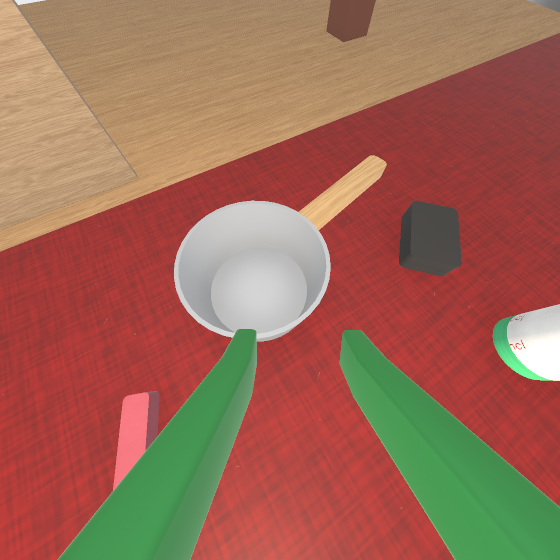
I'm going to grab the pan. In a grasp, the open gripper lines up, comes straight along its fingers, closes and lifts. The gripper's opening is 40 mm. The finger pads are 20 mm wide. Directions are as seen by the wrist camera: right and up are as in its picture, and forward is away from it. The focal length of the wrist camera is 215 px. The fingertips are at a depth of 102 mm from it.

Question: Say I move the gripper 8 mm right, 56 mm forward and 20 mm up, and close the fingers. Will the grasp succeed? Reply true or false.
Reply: false

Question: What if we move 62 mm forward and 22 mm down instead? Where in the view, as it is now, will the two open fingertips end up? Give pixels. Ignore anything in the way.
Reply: (265, 350) and (317, 351)

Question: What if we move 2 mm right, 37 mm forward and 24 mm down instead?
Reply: (265, 367) and (327, 367)

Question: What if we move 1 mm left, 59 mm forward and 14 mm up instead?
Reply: (263, 303) and (316, 304)

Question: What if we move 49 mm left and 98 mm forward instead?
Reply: (215, 314) and (258, 315)

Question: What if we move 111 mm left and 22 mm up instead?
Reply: (22, 302) and (107, 303)

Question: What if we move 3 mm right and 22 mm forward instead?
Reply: (266, 335) and (335, 336)

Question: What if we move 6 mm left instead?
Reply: (243, 347) and (327, 348)

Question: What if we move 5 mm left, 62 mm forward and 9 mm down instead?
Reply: (258, 334) and (310, 335)
